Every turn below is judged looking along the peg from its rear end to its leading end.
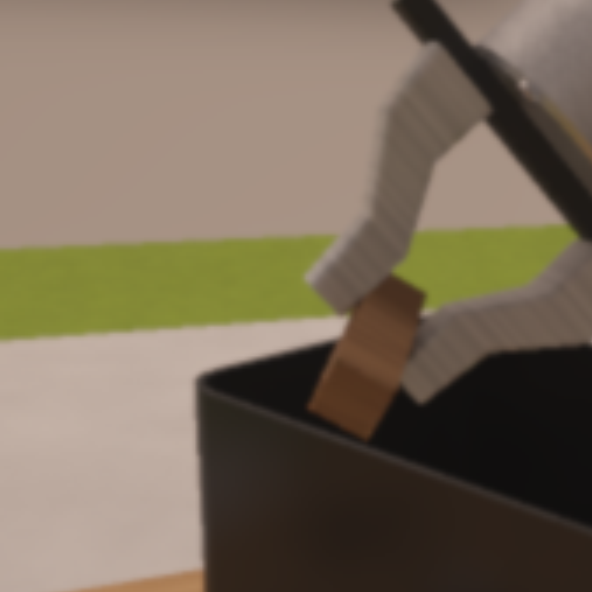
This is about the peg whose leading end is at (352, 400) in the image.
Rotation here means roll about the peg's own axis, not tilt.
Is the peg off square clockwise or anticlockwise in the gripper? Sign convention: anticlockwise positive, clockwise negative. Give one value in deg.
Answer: -19
